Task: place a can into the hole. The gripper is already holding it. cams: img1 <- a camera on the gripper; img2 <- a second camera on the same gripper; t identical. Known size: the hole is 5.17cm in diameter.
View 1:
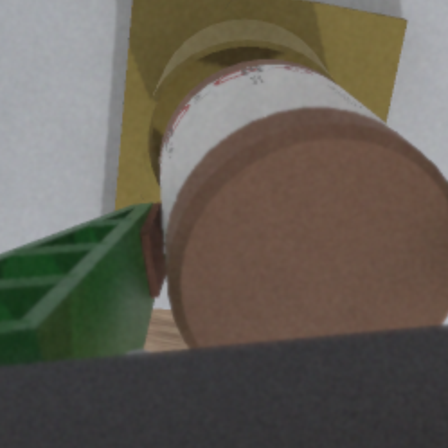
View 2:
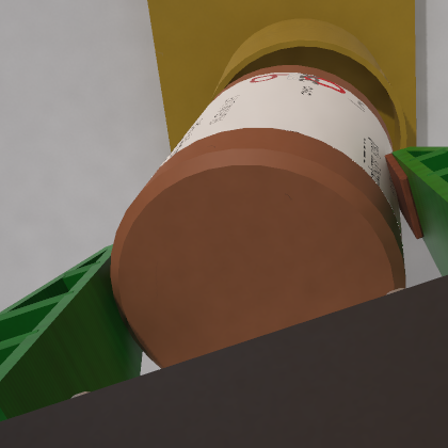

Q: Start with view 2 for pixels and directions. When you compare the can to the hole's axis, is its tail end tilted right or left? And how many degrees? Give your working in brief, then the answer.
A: Leading end at (293, 163)
50 mm back along its center line: (266, 256)
If it were straight, that would be at (293, 249)
The difference has a component of 27.3 px left
At about 5.42 px/mm, that's 27.3 / 5.42 = 5.0 mm
Its tail end leans asin(5.0 / 50) = 6° that way, so its leading end points right
Answer: 6° left
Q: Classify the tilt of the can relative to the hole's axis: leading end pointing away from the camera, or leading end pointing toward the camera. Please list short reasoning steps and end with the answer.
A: Leading end at (293, 163)
50 mm back along its center line: (266, 256)
If it were straight, that would be at (293, 249)
The difference has a component of 6.7 px away from the camera
At about 4.88 px/mm, that's 6.7 / 4.88 = 1.4 mm
Its tail end leans asin(1.4 / 50) = 2° that way, so its leading end points toward the camera
Answer: toward
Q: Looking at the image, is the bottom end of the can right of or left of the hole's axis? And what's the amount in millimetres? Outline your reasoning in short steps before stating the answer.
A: Leading end at (293, 163), hole at (305, 143)
Gap along the axis ≈ 13.7 mm
Pushed straight in, it lands at (293, 146)
Its miss has a component of 11.8 px left
Scale that way ≈ 3.71 px/mm
Offset = 11.8 / 3.71 = 3.2 mm
Answer: 3.2 mm left
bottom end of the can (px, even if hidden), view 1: (267, 162)
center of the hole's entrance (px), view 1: (251, 147)
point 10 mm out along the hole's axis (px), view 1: (253, 158)
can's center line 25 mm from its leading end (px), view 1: (285, 197)
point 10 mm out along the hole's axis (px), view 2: (306, 155)
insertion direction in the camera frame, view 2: [-0.05, -0.38, 0.92]
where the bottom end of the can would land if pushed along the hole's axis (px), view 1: (264, 146)
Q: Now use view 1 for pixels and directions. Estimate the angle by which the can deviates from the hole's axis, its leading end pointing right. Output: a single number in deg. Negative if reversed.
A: -6
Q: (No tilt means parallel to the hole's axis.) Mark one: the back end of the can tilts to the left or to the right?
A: right
